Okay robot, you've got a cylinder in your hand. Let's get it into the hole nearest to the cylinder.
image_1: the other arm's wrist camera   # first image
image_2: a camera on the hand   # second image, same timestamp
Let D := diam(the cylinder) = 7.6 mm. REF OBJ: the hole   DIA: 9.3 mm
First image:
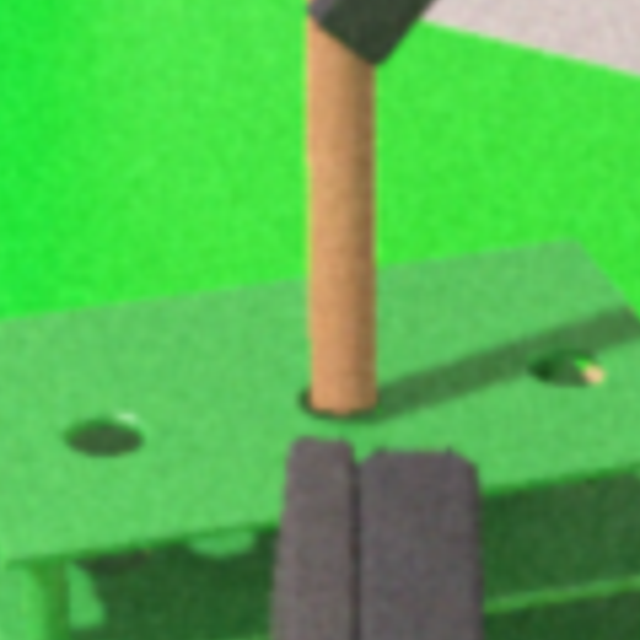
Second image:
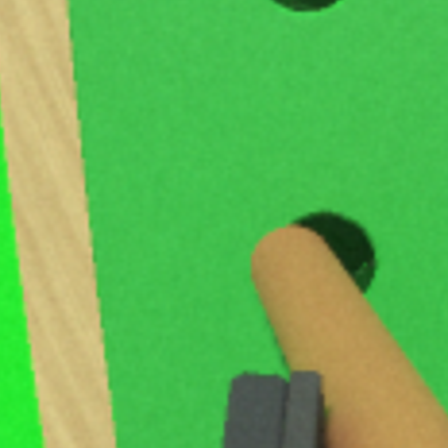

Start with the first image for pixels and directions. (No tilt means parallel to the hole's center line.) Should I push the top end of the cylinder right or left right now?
Right
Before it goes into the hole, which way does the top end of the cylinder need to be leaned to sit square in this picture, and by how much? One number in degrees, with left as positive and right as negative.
-2°
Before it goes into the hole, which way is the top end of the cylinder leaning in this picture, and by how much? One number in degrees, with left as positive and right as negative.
2°
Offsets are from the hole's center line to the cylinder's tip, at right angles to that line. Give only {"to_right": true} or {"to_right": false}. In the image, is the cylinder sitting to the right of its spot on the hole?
{"to_right": true}
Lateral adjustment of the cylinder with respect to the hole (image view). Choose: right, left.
Left
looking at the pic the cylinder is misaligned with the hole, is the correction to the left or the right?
to the left
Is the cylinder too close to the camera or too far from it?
Too close
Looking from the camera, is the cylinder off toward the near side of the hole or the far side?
Near side
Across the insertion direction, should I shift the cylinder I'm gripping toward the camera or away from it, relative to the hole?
I should shift it away from the camera.
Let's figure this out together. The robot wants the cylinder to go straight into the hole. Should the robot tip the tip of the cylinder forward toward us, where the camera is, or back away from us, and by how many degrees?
Back away from us, 14 degrees.
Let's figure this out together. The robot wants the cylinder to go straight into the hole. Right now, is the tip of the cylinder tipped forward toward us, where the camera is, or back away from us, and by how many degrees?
Forward toward us, 14 degrees.
